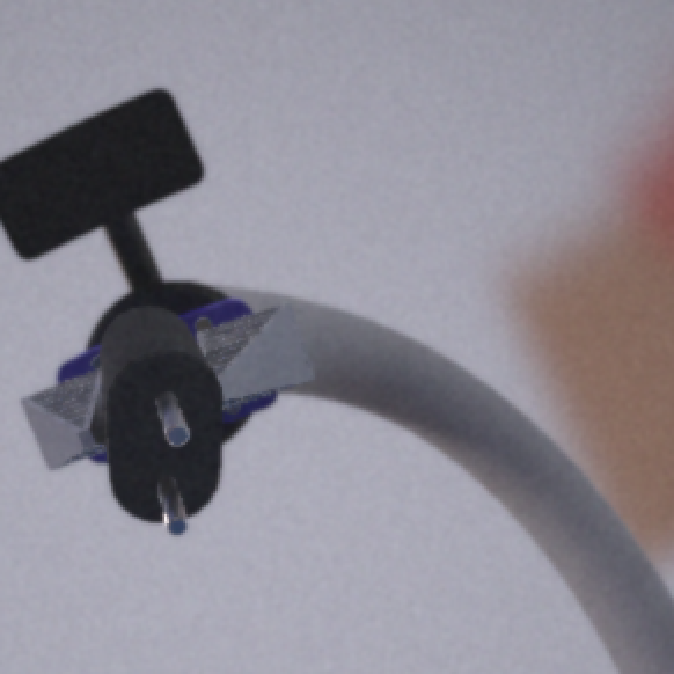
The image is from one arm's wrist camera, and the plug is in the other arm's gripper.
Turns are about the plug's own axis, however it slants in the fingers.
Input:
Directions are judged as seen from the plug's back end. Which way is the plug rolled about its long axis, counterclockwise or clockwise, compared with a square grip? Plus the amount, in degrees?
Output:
Counterclockwise, 21 degrees

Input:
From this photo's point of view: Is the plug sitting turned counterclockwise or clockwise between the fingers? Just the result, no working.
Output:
Clockwise

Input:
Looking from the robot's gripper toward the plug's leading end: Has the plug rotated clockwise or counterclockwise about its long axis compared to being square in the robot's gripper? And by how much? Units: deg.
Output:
Counterclockwise, 21 degrees

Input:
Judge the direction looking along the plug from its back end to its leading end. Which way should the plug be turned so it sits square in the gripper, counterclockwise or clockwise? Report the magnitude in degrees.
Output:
Clockwise, 21 degrees
